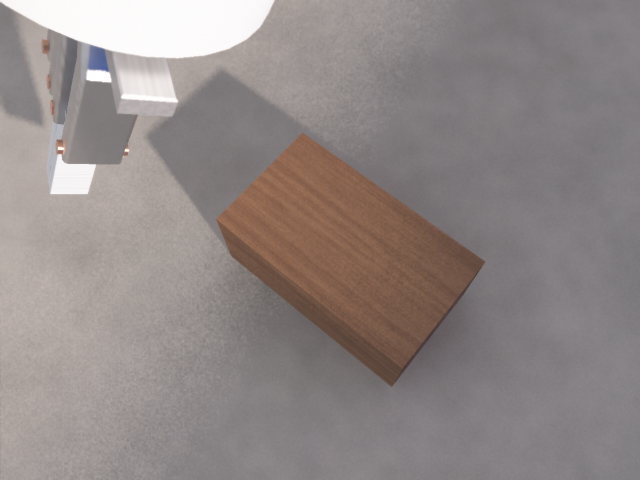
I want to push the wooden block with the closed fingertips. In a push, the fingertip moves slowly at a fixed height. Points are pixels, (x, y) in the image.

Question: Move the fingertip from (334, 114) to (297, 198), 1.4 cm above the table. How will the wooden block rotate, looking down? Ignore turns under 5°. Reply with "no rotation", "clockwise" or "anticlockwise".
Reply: anticlockwise
